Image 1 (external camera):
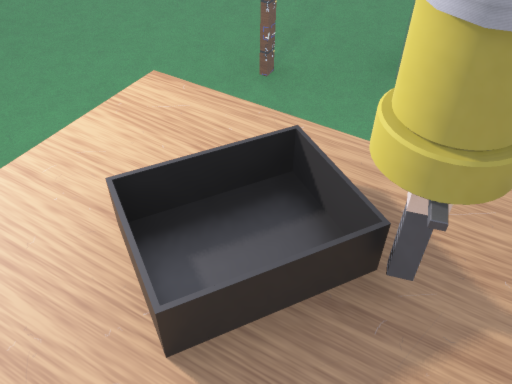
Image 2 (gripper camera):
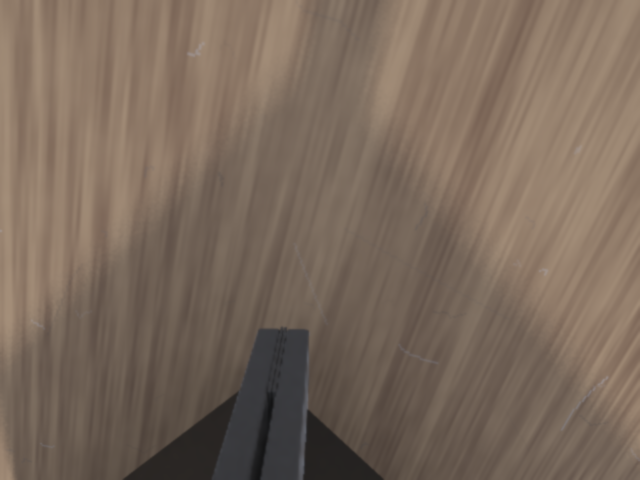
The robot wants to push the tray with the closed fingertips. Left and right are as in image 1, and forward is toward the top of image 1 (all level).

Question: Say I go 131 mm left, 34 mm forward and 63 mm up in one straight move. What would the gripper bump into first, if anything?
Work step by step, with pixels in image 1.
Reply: Path of the gripper's tip: (399, 271) to (214, 171)
Height above the table: 13 mm to 76 mm
After 7 mm, a finger hits the tray at (386, 233).
Answer: The tray
